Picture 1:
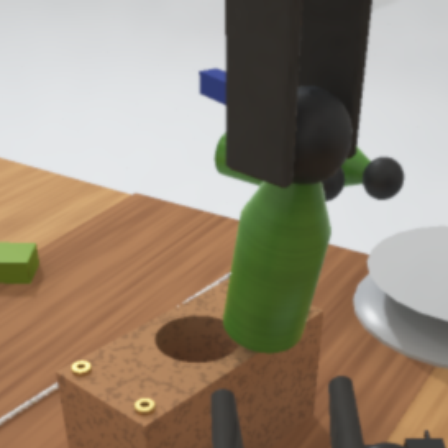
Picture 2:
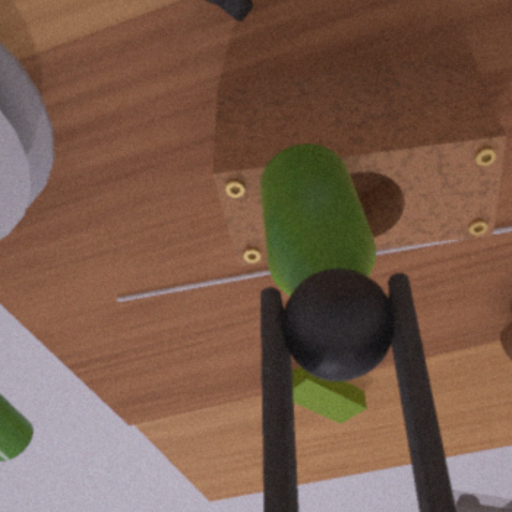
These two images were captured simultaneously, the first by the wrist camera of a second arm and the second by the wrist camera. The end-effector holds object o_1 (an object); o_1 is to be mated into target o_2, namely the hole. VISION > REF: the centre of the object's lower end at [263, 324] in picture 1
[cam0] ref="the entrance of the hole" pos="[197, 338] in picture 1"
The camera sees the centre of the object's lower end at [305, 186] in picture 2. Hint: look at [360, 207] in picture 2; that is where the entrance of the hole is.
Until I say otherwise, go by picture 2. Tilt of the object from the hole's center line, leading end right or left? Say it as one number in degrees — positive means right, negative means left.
-5
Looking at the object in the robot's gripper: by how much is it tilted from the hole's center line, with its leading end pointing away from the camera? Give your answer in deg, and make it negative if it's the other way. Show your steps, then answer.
If it were straight, the object would be seen about 39° from end-on
It's seen about 26° from end-on
Its rear end leans 39 - 26 = 13° closer to the camera, so its leading end points farther from the camera
Final answer: 13
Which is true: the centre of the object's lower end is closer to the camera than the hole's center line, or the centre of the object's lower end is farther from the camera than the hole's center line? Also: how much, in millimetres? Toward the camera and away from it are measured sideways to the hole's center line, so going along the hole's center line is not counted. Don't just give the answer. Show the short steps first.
Picture 2: leading end at [305, 186], hole at [360, 207]
Picture 1: leading end at [263, 324], hole at [197, 338]
Let g be the gap along the axis, d the offset away from picture 2's camera, and s the offset to the right in picture 2
s ≈ -15.5 mm
In picture 2 it looks -8.7 mm out along the axis: 0.66 g + 0.75 d + 0.04 s = -8.7
In picture 1 it looks 21.2 mm across the axis (right is positive): -0.72 d - 0.69 s = 21.2
Solving: g = 4.3 mm, d = -14.6 mm
Final answer: Closer, 14.6 mm
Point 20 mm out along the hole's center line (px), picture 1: [196, 283]
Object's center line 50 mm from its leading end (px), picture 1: [292, 194]
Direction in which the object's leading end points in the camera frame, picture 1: [-0.15, 0.60, 0.78]
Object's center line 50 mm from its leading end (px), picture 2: [327, 279]
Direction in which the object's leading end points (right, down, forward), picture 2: [-0.11, -0.59, 0.80]
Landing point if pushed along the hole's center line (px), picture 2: [304, 177]
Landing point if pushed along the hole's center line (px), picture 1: [262, 335]
